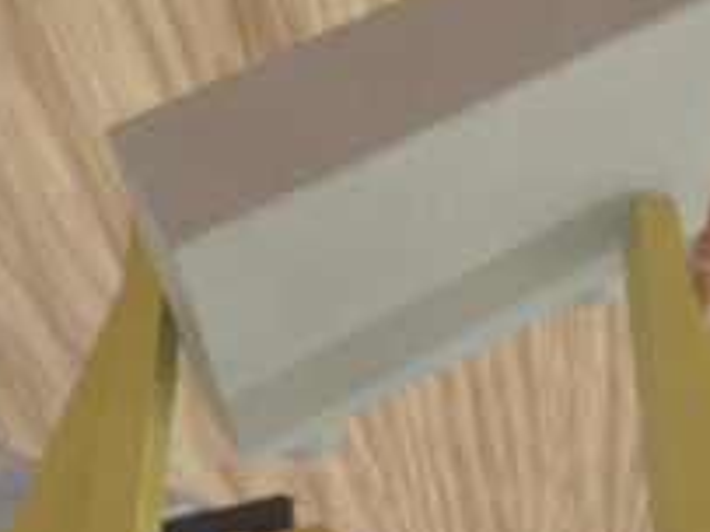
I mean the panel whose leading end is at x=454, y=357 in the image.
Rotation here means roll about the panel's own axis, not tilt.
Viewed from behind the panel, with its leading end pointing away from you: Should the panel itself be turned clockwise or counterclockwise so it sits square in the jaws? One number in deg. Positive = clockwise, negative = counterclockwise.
30
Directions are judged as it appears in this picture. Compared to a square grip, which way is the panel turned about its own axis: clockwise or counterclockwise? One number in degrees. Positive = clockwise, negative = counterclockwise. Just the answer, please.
-30
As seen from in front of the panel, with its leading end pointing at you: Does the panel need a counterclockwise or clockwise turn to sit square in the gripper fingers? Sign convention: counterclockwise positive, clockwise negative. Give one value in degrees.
30
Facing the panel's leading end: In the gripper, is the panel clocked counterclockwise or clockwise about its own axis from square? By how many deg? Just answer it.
30° clockwise
